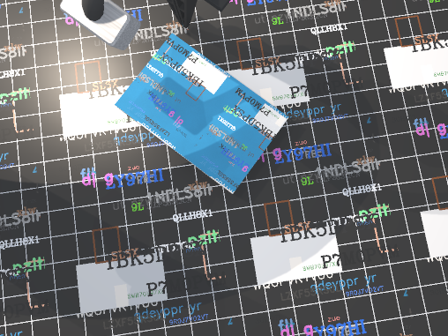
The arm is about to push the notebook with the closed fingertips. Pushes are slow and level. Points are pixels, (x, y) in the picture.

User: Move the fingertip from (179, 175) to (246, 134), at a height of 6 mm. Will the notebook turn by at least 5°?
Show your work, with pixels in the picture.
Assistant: In the picture, it goes mostly right.
The center of mass is at (201, 112).
The push's line passes below the center of mass.
Pushing right, below the center of mass, turns it counterclockwise.
Answer: Yes
